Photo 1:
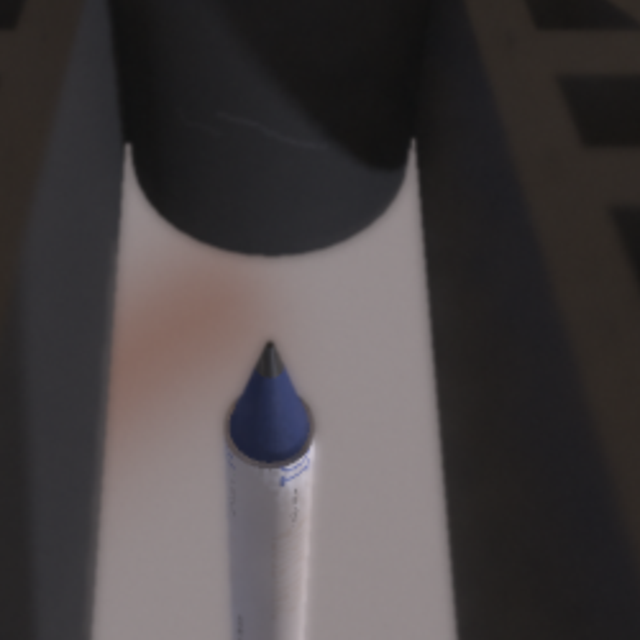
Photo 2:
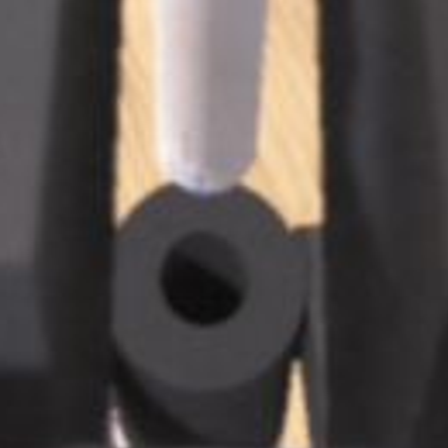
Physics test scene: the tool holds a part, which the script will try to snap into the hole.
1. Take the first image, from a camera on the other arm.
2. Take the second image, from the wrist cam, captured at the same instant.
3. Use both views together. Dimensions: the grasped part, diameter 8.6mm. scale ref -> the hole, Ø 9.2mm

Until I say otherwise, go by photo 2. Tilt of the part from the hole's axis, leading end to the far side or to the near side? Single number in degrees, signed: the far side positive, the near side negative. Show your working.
If it were straight, the part would be seen about 22° from end-on
It's seen about 21° from end-on
Its back end leans 22 - 21 = 1° to the near side, so its leading end points to the far side
So: 1
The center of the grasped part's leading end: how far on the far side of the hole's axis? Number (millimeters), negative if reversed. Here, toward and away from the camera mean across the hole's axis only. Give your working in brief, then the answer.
Photo 2: leading end at [206, 199], hole at [204, 277]
Photo 1: leading end at [269, 343], hole at [269, 145]
Let g be the gap along the axis, d the offset away from photo 2's camera, and s the offset to the right in photo 2
s ≈ 0.0 mm
In photo 2 it looks 6.3 mm out along the axis: 0.33 g + 0.94 d = 6.3
In photo 1 it looks 16.7 mm out along the axis: 0.68 g - 0.73 d + 0.12 s = 16.7
Solving: g = 23.1 mm, d = -1.4 mm
So: -1.4
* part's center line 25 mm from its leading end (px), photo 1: [268, 492]
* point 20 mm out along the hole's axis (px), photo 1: [268, 307]
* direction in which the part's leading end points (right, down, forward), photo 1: [0.00, -0.75, -0.66]
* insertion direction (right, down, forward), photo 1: [0.00, -0.74, -0.67]
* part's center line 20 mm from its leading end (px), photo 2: [208, 104]
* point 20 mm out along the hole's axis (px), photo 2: [206, 197]
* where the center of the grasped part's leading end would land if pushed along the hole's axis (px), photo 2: [204, 293]
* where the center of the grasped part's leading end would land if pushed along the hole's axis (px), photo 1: [272, 159]
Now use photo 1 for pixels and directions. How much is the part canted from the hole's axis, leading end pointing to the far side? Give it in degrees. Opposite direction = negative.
1
